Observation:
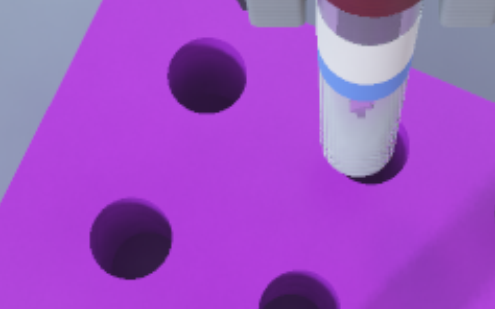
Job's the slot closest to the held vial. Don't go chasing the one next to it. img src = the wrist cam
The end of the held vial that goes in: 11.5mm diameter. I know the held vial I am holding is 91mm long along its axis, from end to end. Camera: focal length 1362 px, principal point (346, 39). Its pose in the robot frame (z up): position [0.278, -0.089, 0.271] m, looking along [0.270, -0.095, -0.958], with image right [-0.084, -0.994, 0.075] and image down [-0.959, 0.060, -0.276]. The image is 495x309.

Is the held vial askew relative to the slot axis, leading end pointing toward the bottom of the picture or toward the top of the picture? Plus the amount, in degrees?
2 degrees down
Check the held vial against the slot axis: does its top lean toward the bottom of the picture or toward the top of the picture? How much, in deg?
2 degrees up
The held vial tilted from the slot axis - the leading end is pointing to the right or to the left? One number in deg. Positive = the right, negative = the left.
4
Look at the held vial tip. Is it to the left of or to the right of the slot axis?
Left
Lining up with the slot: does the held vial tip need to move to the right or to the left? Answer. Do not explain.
Right
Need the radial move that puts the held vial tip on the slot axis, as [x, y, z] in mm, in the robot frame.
[2.6, -3.7, 0.0]
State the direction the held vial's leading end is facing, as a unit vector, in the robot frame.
[-0.03, -0.06, -1.00]
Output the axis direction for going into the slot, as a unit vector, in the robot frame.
[0.00, 0.00, -1.00]
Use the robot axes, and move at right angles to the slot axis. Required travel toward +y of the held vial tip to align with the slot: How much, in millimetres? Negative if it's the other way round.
-3.7
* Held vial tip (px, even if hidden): (357, 141)
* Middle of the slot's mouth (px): (370, 145)
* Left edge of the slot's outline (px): (330, 144)
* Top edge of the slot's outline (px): (370, 106)
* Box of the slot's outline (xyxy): [330, 106, 409, 184]
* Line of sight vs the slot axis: 13 degrees
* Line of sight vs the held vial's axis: 14 degrees
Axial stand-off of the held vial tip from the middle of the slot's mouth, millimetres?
Unclear when looking along the axis: probably 7 to 31 mm. A side view would help.
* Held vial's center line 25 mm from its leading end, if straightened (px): (373, 104)
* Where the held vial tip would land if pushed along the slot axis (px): (349, 162)
